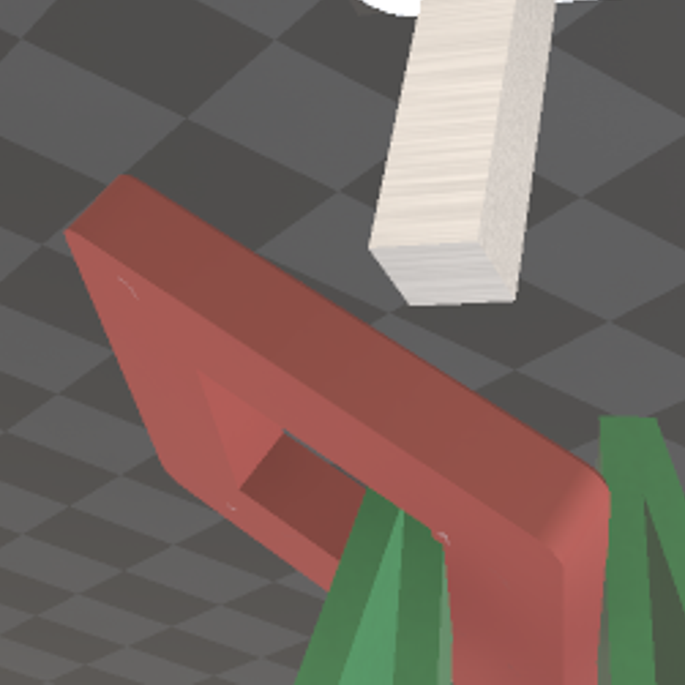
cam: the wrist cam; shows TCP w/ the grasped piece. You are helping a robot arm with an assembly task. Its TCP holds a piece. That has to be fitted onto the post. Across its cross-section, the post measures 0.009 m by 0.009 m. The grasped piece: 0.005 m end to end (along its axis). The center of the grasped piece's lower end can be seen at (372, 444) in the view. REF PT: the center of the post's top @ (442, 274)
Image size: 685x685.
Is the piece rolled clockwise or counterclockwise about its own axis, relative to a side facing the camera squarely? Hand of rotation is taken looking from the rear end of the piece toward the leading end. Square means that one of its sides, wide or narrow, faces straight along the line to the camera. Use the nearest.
Counterclockwise
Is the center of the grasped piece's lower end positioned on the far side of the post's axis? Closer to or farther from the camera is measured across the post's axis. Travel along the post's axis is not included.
No
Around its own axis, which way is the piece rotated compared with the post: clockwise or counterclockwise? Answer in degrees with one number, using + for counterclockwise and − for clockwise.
-17.1
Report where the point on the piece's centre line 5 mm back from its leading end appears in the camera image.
(327, 503)
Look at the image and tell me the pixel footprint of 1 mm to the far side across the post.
6.3
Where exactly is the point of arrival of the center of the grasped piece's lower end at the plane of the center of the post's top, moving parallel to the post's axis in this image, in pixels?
(408, 255)
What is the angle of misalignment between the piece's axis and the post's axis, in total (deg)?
26.7
